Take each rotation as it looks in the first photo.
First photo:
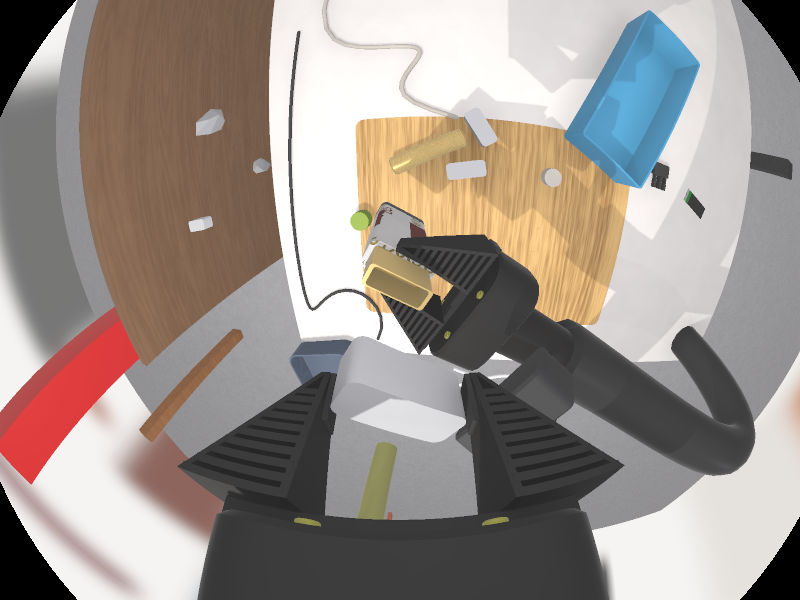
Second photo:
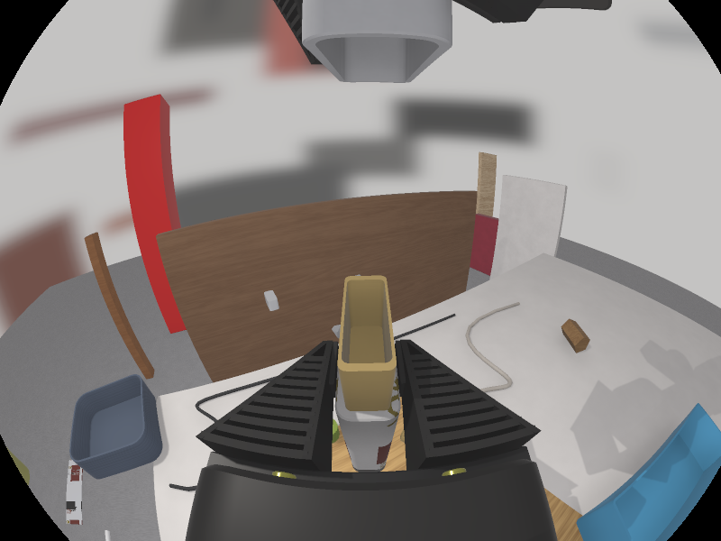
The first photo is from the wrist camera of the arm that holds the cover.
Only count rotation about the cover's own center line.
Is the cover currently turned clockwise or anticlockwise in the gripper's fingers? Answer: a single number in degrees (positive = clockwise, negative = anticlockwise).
30.5
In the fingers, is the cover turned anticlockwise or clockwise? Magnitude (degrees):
30.5 degrees clockwise
